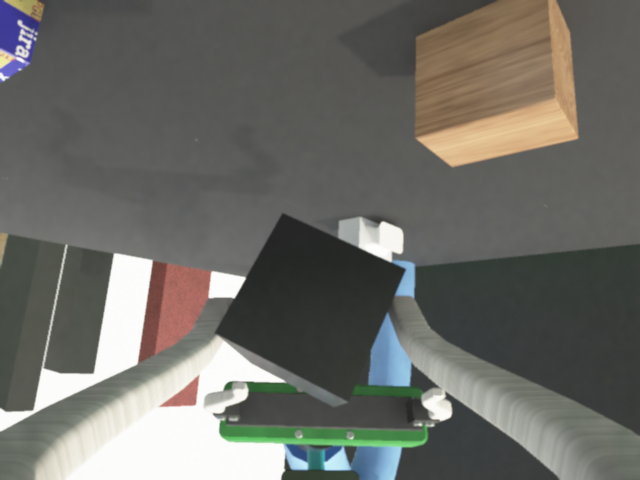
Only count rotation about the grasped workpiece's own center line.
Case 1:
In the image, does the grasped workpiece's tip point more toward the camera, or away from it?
Away
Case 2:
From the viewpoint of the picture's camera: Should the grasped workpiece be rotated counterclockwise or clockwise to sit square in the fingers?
Counterclockwise
